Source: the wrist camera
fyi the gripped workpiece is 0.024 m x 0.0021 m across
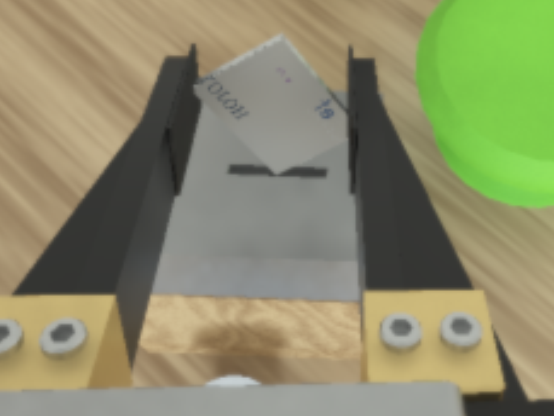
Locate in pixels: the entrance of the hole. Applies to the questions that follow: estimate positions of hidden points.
(277, 171)
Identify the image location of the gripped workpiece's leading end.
(318, 151)
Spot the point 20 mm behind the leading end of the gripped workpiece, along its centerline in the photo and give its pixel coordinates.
(268, 97)
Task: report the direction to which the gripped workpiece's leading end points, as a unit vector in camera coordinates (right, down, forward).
[0.50, 0.63, 0.59]
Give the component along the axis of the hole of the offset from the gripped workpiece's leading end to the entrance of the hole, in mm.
18
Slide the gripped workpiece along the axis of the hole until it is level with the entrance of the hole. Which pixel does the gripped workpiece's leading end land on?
(319, 206)
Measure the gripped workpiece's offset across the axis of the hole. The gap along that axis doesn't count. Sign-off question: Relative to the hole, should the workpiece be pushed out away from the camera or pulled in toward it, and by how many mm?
Out away from the camera, 14 mm
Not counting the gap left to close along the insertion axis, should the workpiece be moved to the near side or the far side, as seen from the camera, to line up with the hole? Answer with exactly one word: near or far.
far
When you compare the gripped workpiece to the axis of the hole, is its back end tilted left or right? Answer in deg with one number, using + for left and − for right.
+33
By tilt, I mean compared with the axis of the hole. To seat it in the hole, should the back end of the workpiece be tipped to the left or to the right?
right
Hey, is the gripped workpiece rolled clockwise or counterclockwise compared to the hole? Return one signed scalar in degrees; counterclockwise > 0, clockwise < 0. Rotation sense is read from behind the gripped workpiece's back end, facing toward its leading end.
+4
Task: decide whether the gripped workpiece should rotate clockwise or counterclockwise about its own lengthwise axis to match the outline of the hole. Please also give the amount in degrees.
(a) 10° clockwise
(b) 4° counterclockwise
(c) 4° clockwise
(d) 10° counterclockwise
c
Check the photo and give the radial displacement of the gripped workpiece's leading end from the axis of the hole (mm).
17
